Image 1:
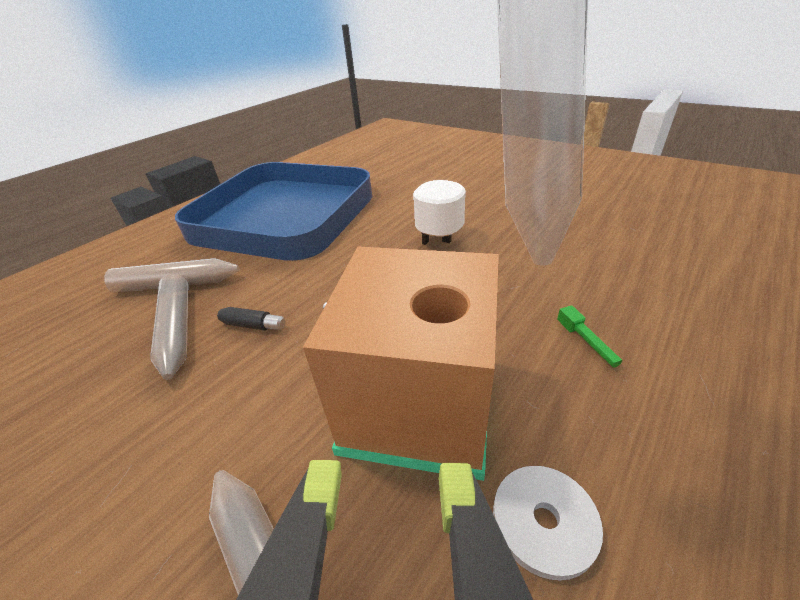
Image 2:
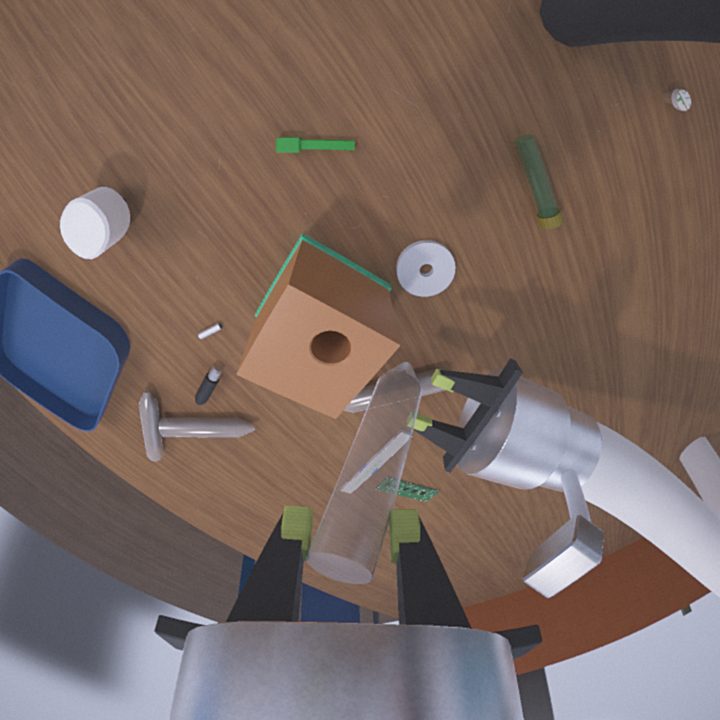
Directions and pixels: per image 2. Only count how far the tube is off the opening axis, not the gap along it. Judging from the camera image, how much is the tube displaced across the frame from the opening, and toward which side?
41.0 mm toward the right
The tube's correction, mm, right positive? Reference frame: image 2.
-41.0 mm
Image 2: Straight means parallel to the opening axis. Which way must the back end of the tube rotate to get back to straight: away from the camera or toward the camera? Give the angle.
Away from the camera, 4°
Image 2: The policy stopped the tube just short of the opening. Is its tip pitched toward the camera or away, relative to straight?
Its tip is pitched away from the camera.
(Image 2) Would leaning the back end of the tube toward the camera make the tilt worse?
Yes
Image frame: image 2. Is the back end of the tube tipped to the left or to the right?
left
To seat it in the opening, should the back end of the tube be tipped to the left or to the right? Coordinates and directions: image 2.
right
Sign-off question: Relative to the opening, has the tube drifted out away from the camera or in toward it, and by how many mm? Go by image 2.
In toward the camera, 14.6 mm
